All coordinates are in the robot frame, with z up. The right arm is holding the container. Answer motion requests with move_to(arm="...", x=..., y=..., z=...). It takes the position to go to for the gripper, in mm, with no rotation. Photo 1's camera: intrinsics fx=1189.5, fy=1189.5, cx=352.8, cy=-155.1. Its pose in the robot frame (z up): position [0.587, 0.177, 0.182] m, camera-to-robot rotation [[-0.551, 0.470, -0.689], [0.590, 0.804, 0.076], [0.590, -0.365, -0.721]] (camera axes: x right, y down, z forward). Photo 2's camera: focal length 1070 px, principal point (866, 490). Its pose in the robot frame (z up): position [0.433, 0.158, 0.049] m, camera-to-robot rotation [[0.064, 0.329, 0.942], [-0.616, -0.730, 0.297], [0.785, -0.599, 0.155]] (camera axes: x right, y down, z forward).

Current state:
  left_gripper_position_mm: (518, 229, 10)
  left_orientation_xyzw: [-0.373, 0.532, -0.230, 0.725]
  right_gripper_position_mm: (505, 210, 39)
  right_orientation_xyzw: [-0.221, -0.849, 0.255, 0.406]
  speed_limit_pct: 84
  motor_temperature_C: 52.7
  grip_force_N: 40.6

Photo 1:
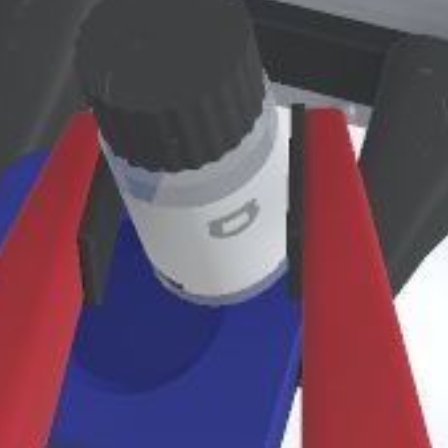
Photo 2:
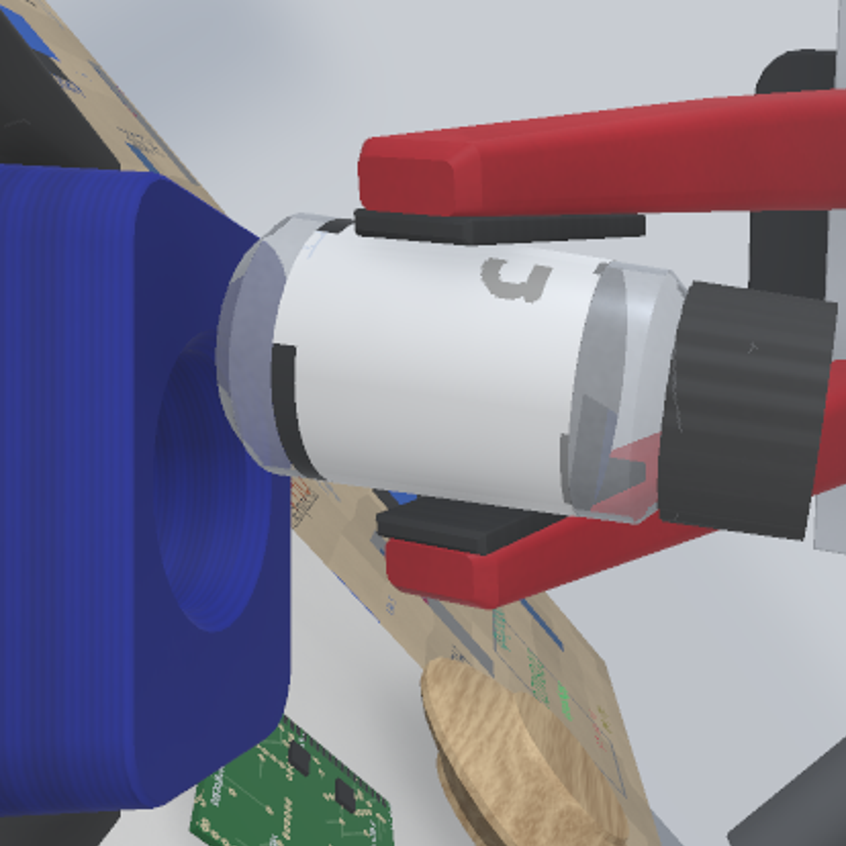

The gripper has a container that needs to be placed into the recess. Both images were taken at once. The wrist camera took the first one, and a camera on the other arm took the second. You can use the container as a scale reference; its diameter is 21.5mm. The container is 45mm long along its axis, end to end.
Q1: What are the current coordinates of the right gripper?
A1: (505, 210, 39)

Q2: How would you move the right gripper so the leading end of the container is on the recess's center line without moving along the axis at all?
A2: move_to(arm="right", x=517, y=205, z=32)
